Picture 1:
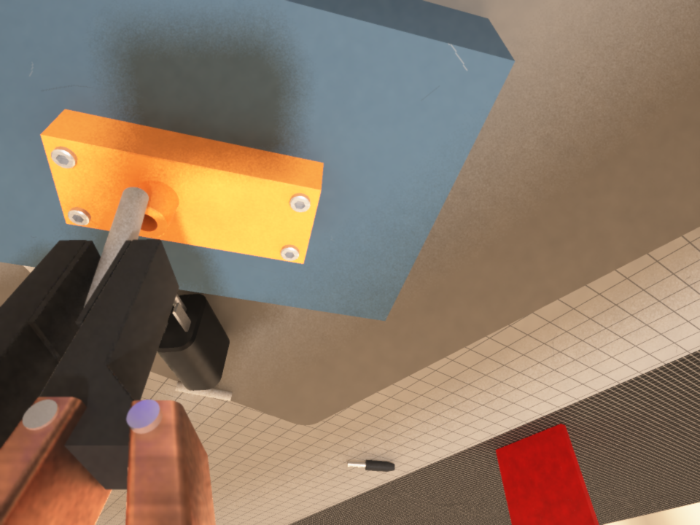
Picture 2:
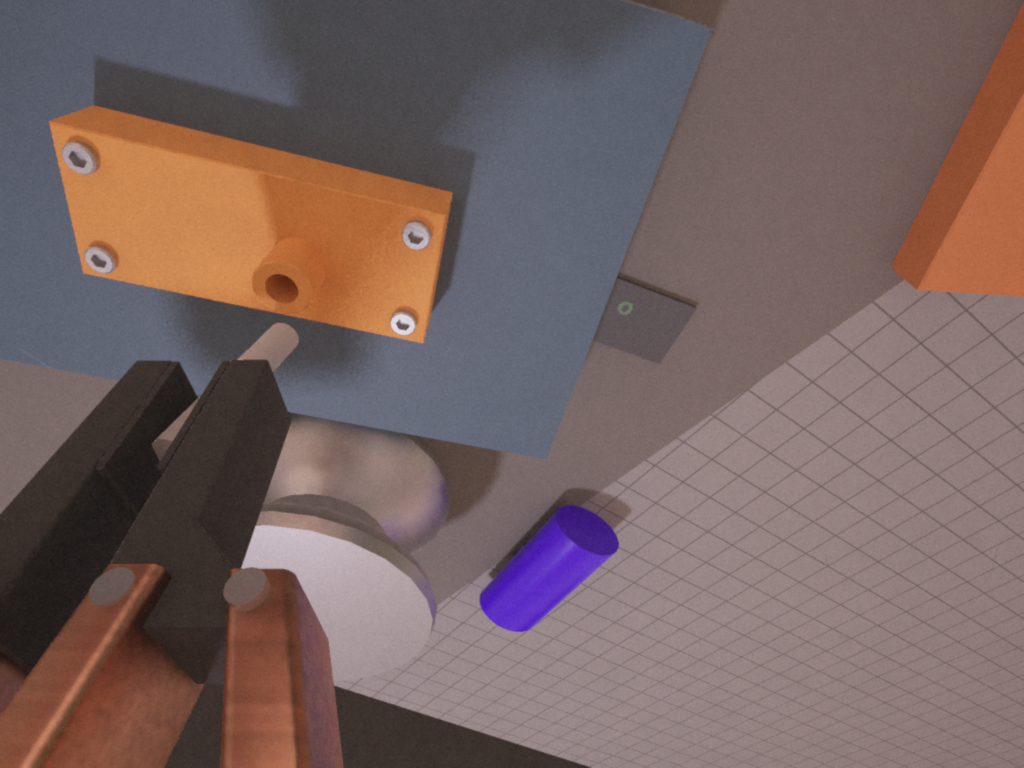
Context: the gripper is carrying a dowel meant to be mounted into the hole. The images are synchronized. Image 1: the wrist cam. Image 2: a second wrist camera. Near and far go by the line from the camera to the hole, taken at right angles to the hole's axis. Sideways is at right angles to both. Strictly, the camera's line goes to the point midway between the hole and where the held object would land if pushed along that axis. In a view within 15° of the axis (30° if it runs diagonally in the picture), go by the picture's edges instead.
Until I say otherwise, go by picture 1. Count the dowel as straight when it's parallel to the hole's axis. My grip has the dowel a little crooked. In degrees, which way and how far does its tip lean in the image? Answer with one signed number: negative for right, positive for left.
8°

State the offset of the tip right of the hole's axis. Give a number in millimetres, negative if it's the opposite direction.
-5.2

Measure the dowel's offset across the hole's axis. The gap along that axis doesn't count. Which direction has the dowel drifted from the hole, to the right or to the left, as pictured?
It has drifted to the left.

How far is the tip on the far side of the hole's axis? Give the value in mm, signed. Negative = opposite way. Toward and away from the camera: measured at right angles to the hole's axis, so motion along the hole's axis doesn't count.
-9.4

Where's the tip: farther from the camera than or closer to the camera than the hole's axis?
closer

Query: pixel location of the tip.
[135, 196]

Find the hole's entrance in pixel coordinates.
[145, 222]

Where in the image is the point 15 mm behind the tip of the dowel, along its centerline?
[123, 235]

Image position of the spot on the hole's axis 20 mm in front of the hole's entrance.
[119, 273]

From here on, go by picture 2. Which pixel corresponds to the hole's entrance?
[281, 289]

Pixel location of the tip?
[284, 336]

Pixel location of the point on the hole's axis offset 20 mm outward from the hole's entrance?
[244, 340]

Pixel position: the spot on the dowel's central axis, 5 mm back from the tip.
[273, 347]

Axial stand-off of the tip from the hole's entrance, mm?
1.5 mm

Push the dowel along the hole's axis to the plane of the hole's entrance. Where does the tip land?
[286, 332]

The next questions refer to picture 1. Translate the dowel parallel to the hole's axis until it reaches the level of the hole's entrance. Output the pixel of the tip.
[137, 193]
